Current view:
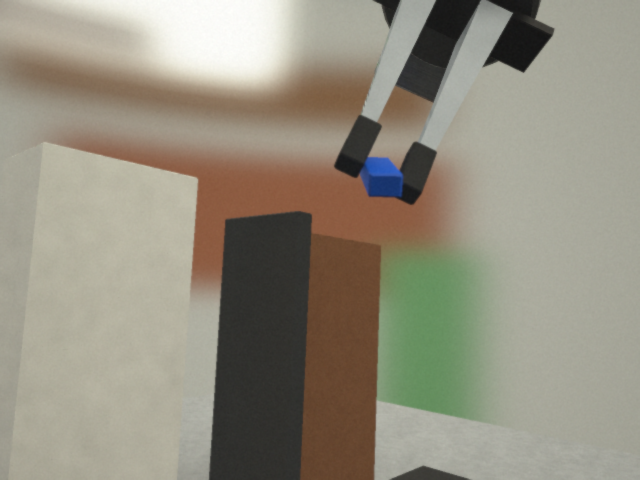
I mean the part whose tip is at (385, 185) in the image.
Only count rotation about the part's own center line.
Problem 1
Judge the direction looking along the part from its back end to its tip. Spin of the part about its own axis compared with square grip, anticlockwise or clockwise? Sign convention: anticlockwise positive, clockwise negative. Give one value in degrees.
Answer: -23
